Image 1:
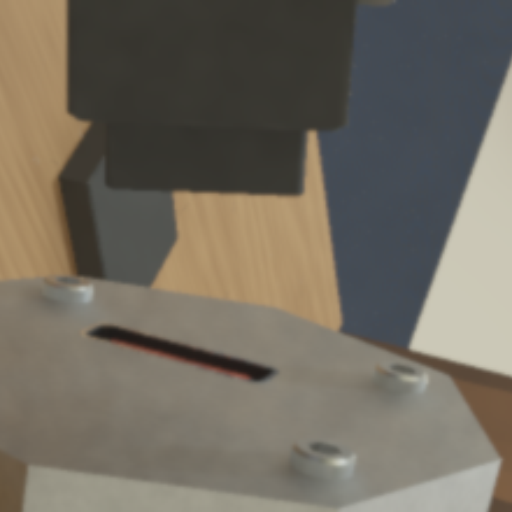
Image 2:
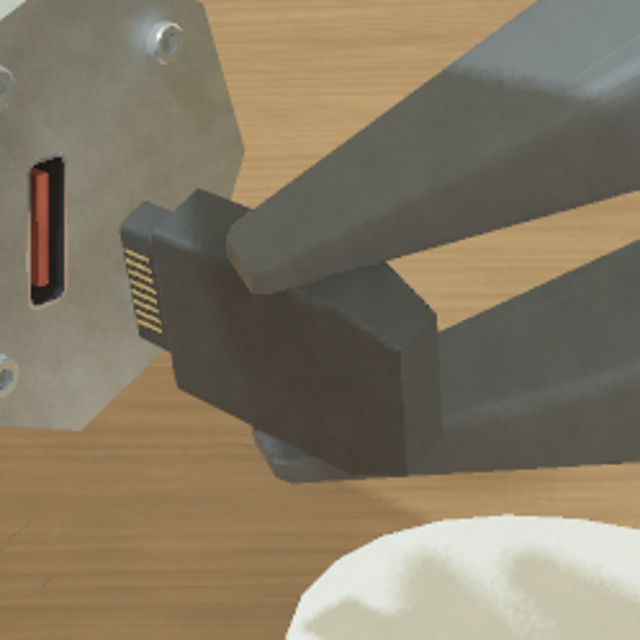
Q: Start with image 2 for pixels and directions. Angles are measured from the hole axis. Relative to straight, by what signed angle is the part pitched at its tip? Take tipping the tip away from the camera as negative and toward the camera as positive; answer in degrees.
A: +8°
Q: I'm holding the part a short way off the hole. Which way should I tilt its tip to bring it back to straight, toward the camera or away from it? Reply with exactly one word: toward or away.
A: away
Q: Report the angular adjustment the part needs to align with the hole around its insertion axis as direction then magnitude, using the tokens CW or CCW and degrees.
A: CW 20
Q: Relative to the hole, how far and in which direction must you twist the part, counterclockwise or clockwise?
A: Twist it 20° clockwise.
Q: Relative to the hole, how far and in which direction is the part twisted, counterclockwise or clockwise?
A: It's twisted 20° counterclockwise.
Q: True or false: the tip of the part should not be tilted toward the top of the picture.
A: True
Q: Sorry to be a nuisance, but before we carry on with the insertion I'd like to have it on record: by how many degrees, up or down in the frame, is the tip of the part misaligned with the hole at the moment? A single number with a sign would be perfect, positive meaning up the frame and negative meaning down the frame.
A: +2°
